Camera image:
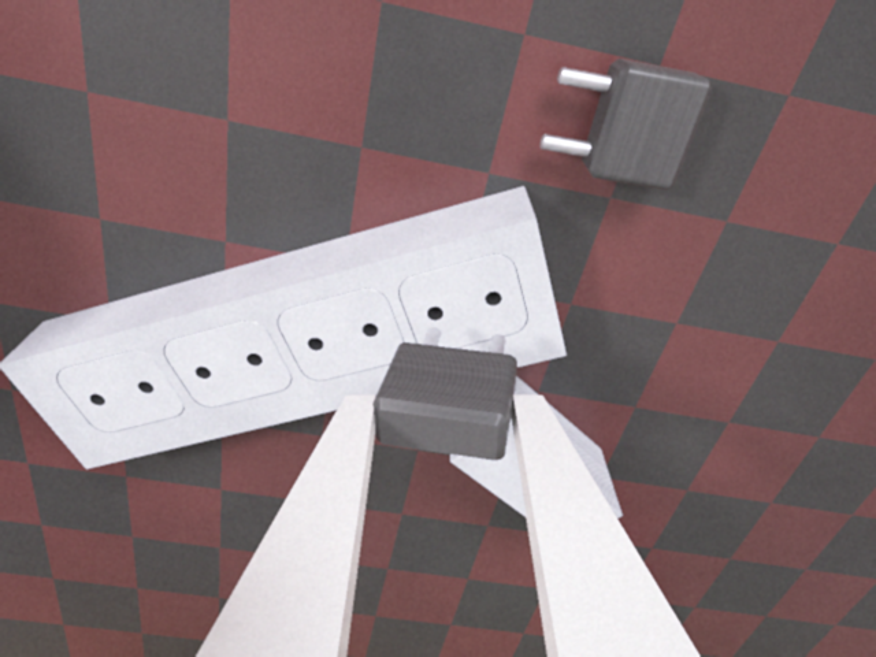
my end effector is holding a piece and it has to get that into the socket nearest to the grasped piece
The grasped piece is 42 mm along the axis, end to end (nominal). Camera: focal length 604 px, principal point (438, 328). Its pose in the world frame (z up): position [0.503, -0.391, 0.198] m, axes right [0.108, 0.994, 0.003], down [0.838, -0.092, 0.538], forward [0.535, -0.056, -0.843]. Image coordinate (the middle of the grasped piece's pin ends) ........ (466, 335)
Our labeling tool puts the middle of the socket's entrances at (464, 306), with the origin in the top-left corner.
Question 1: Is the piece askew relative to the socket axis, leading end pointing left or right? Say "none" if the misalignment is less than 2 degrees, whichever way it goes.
right

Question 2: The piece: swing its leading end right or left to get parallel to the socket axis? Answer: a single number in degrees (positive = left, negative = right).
12

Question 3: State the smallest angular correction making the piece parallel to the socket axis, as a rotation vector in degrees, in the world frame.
[-12, 0, 0]

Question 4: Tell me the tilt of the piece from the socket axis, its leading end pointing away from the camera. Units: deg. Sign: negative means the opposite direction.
0

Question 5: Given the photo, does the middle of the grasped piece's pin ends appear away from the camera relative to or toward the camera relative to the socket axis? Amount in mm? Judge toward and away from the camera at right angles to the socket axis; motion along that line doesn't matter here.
away, 0.4 mm

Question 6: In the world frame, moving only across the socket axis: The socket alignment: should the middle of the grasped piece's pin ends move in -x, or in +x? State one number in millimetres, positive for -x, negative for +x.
0.4

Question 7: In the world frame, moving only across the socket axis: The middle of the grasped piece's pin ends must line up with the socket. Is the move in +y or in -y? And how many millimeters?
0.0 mm

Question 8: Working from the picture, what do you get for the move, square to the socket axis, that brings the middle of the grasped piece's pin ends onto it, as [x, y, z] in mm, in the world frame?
[-0.4, 0.0, 0.0]

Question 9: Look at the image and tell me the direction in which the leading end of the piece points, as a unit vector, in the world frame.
[0.00, 0.21, -0.98]

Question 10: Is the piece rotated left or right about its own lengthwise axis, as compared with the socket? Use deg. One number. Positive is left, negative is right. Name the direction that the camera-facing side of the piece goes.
-16

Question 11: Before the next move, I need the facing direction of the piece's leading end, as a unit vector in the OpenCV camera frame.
[0.20, -0.55, 0.81]

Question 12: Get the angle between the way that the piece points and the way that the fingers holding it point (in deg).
12 degrees

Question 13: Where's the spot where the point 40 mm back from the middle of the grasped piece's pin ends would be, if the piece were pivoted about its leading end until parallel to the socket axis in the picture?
(473, 428)

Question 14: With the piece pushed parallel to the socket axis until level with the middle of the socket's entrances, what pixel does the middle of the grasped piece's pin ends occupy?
(464, 307)

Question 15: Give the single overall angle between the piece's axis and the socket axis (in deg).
12 degrees
